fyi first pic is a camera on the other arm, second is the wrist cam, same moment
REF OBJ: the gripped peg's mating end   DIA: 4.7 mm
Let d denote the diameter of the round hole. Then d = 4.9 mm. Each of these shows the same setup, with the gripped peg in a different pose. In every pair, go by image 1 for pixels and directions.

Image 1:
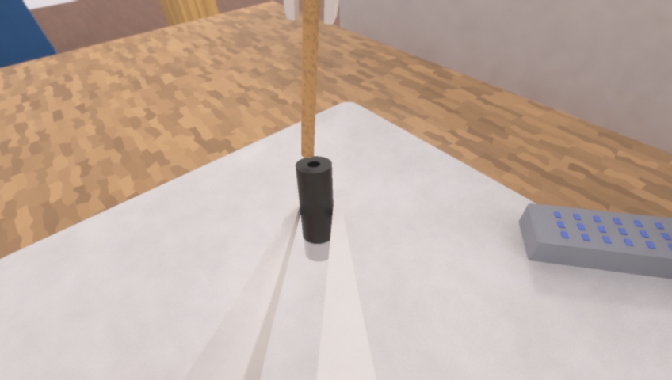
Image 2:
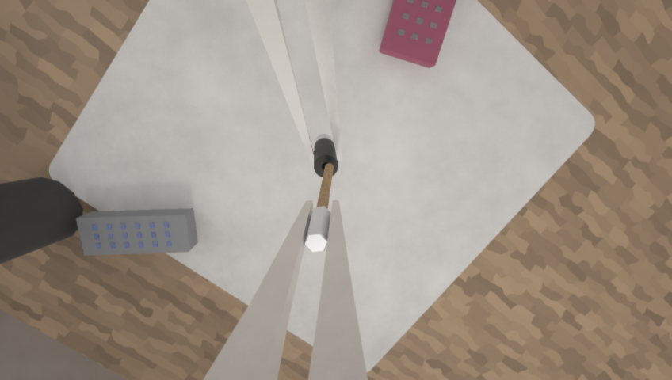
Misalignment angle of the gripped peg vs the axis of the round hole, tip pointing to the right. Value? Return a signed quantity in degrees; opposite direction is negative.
-5
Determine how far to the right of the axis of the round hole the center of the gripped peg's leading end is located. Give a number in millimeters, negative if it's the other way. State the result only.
-2.0

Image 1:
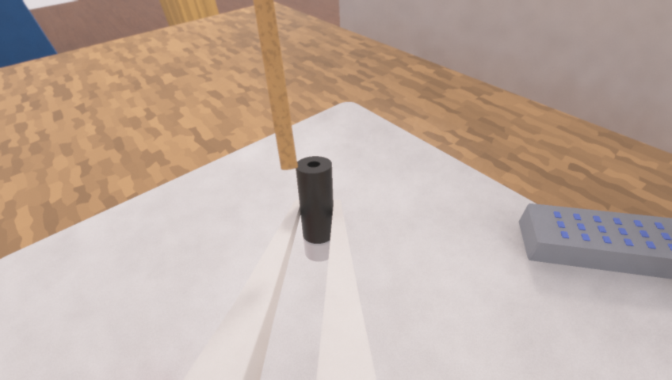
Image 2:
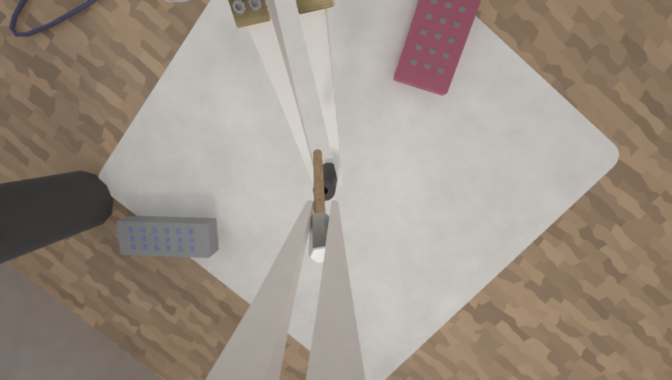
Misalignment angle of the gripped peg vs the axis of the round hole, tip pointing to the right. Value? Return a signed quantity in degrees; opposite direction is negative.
3
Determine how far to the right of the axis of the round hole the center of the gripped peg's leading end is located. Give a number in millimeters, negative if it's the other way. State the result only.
-7.7

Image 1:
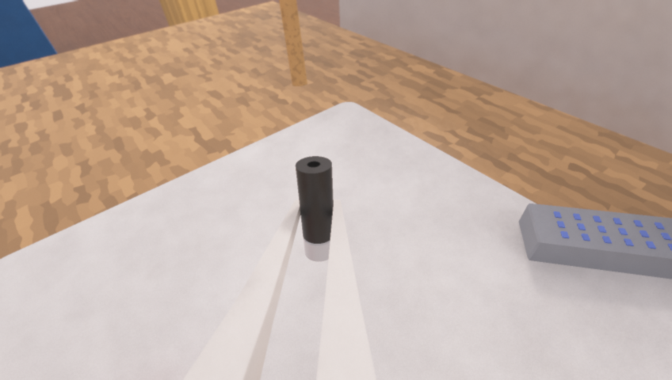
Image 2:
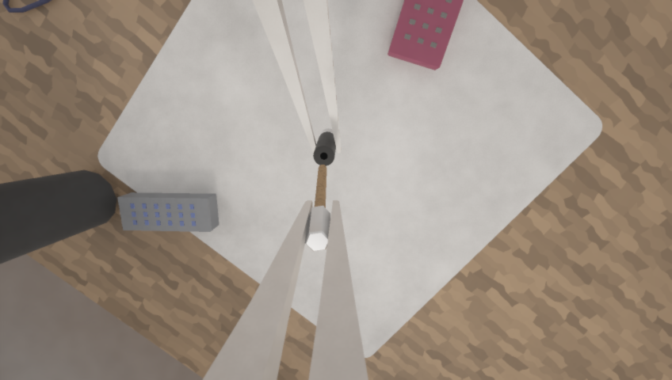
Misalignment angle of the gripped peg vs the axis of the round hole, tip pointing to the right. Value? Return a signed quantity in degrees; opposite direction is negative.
3
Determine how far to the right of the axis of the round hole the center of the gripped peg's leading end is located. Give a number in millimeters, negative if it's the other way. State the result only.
-2.6
